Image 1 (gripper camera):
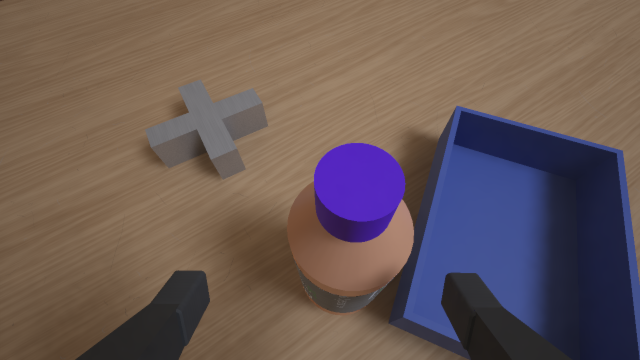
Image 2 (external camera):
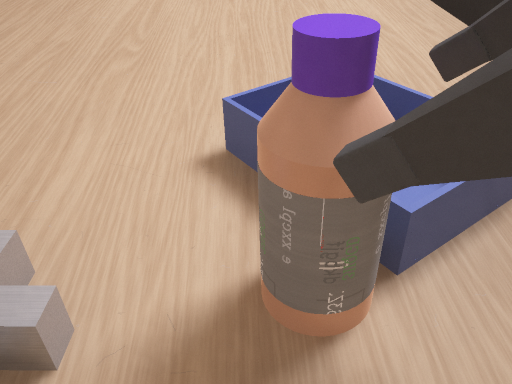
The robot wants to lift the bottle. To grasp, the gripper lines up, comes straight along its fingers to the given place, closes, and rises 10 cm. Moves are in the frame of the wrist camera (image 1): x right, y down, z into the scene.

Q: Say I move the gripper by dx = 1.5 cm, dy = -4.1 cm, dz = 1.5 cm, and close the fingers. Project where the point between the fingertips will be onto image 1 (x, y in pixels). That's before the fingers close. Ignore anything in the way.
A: (364, 160)

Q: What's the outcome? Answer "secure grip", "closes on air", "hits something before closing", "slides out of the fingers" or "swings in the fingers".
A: secure grip

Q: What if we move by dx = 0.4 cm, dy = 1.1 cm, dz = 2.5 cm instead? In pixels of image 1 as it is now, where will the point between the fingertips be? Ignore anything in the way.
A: (334, 292)

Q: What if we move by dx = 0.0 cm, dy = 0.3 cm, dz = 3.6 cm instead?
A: (323, 264)

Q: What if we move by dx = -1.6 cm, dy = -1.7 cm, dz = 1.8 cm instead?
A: (282, 224)

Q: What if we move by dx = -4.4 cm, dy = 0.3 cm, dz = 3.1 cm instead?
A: (217, 267)

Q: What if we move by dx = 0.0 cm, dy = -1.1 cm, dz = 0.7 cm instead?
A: (324, 246)

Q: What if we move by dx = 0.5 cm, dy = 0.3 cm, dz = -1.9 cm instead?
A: (345, 329)

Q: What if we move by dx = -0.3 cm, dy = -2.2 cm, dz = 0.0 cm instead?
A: (314, 216)
